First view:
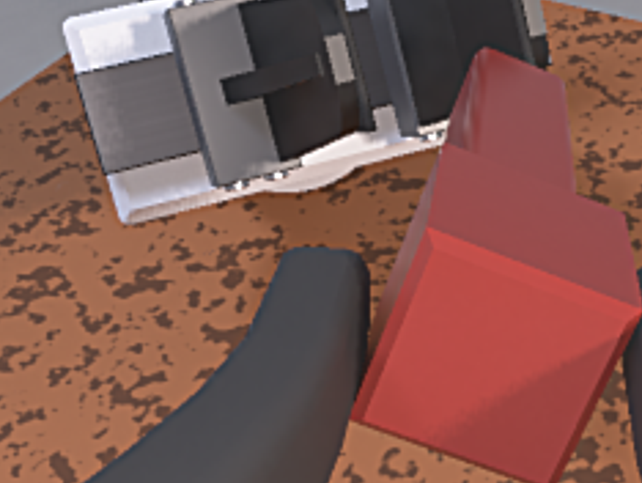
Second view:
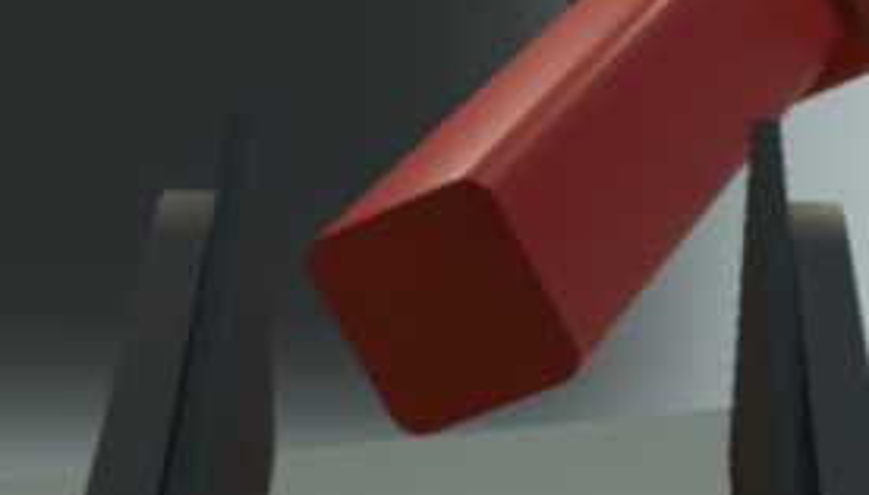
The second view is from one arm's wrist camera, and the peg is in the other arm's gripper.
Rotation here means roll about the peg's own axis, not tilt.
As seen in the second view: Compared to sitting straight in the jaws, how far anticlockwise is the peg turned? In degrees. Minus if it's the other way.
19.3
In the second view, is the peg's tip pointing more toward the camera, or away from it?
toward
